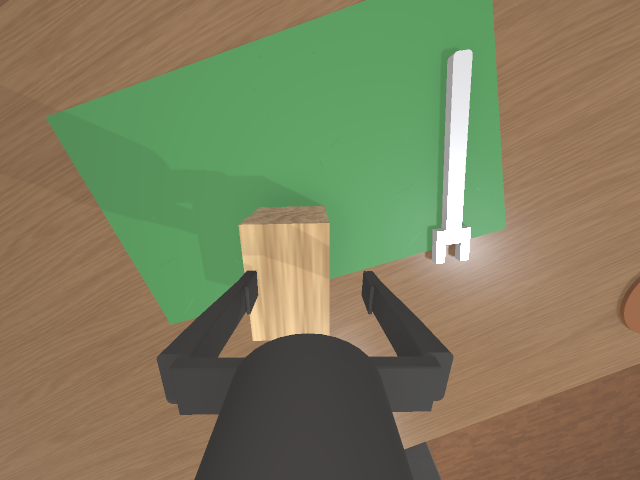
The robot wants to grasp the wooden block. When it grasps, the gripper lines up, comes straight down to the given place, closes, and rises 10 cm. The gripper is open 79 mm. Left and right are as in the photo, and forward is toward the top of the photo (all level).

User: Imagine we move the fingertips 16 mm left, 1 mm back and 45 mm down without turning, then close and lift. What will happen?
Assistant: It's held firmly, and lifts cleanly.

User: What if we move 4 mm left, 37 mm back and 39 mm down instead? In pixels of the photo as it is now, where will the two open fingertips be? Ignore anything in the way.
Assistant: [266, 297] and [348, 298]

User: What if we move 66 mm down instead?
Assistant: [272, 251] and [349, 252]
